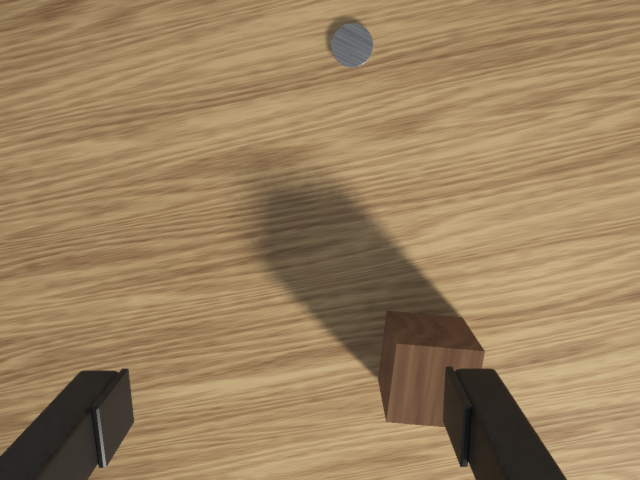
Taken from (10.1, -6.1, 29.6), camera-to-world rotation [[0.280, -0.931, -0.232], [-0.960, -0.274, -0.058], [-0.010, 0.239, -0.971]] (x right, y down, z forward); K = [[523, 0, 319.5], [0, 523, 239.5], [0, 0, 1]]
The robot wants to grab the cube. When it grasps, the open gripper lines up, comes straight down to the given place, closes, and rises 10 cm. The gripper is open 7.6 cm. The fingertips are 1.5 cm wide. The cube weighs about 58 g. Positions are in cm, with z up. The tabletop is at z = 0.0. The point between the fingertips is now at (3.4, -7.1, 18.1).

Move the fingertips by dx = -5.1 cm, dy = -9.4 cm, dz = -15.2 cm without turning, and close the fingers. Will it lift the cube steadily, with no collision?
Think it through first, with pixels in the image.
Open fingertips: (376, 374) and (512, 373)
Their height above the table: 2.9 cm
Way in: clear.
The fingers overlap it by 1.7 cm from their tips.
Width at the pads: 4.6 cm
Once gripped, the pads press on it head-on.
Weight: about 58 g
Center of mass: (426, 366), 0.1 cm horizontally from the middle of where it's gripped
The pads can hold that.
Answer: Yes

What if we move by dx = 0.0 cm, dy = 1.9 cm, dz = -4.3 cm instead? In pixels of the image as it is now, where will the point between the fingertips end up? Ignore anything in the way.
(239, 308)

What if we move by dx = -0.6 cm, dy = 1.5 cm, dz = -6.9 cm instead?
(256, 300)

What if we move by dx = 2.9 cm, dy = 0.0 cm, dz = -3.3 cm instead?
(321, 250)

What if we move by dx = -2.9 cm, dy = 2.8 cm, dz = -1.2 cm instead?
(164, 436)

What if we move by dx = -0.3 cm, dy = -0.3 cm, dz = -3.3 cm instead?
(301, 349)

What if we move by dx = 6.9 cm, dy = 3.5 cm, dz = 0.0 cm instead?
(211, 66)

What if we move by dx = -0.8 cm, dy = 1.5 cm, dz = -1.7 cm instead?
(233, 373)

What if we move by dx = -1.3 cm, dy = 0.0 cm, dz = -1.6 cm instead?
(278, 404)
